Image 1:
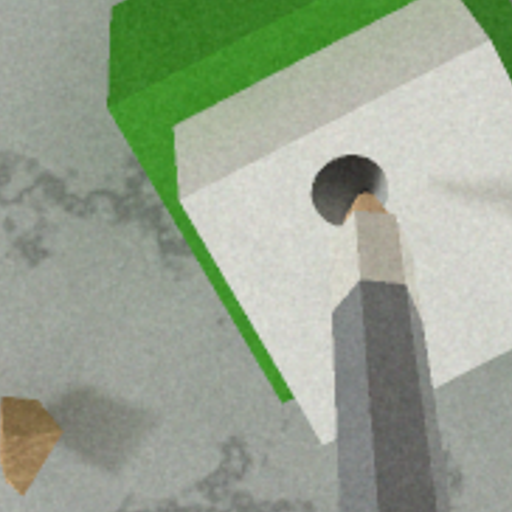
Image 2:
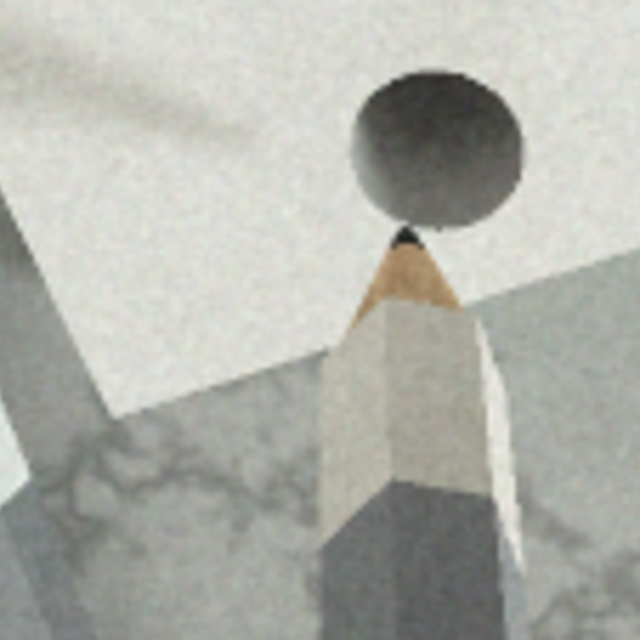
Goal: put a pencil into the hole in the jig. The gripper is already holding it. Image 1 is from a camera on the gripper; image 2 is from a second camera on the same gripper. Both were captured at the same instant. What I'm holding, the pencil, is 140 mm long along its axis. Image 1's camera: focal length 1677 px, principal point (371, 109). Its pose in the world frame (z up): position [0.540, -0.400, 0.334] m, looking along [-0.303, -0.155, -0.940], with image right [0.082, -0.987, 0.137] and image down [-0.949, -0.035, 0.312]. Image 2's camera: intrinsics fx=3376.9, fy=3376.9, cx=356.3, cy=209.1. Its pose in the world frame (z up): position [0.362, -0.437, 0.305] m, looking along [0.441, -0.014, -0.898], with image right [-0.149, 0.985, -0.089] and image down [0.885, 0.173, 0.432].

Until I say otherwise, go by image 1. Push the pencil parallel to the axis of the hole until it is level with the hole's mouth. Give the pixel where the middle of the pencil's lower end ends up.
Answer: (358, 173)

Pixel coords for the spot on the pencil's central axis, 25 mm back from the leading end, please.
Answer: (372, 264)

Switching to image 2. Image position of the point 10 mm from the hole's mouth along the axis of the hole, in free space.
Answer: (425, 218)

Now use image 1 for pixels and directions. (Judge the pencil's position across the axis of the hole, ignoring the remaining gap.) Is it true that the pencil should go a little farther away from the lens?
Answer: Yes

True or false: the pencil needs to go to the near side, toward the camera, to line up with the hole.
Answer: False

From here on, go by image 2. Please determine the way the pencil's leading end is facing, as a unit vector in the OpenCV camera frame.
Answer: [-0.01, -0.43, 0.91]

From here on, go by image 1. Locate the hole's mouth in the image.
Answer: (350, 191)

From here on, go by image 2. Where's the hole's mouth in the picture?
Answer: (436, 151)

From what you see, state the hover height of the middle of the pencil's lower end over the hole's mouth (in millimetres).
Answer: 6.9

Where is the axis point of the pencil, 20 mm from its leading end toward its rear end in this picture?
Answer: (413, 383)

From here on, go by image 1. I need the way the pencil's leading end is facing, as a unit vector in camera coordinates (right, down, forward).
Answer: [-0.04, -0.33, 0.94]

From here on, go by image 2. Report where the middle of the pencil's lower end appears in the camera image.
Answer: (405, 234)

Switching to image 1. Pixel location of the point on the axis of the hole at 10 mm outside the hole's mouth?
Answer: (359, 217)

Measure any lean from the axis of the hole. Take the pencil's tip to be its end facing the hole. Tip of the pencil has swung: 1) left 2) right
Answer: 2

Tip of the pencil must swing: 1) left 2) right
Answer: 1

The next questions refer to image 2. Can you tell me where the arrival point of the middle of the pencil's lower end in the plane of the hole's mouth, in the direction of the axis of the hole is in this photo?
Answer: (413, 187)

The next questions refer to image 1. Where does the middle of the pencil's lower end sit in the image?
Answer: (365, 190)
